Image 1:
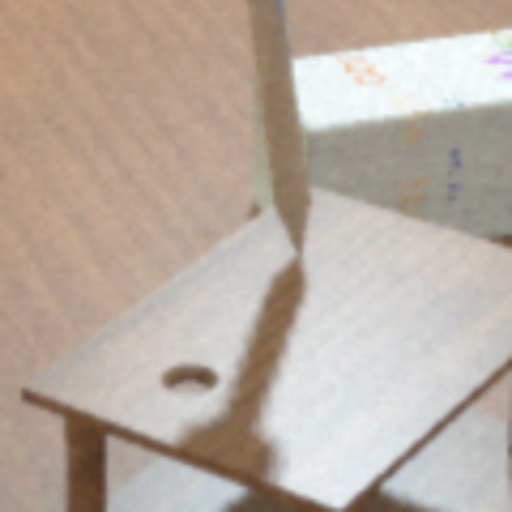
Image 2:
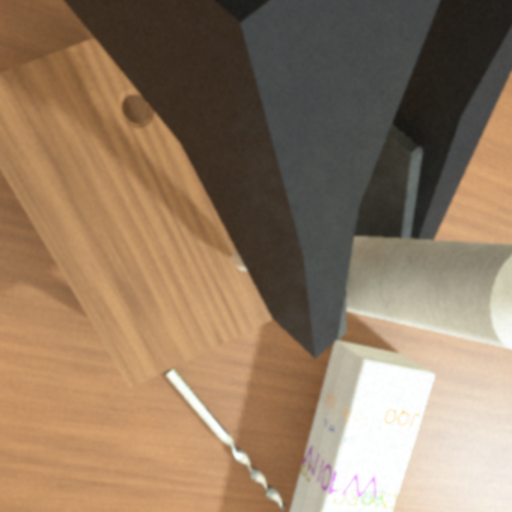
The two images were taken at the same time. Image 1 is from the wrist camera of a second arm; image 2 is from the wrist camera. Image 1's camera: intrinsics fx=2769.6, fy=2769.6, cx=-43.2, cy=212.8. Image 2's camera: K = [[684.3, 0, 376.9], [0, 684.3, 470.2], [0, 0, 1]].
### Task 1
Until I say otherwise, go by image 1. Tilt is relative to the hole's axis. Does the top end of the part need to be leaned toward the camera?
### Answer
Yes

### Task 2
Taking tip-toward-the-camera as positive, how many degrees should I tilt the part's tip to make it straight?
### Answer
-3 degrees

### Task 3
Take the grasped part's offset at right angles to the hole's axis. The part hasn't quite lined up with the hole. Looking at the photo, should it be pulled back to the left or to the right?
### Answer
It should be pulled back to the left.

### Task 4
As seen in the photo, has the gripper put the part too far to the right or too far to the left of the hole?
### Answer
It has put it too far to the right.

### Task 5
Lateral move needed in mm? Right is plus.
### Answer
-13.3 mm

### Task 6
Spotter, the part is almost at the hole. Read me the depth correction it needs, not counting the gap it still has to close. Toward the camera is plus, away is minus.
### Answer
+31.7 mm

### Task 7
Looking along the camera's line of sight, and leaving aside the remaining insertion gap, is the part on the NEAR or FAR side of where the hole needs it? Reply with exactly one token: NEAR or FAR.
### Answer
FAR

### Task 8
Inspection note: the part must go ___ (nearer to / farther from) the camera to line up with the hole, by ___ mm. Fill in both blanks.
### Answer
Nearer to, 31.7 mm

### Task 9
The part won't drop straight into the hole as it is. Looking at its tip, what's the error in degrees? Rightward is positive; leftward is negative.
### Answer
+8°

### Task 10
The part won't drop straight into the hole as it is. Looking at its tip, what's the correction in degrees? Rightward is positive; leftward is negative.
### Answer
-8°

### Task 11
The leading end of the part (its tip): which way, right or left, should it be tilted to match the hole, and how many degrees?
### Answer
Left, 8°
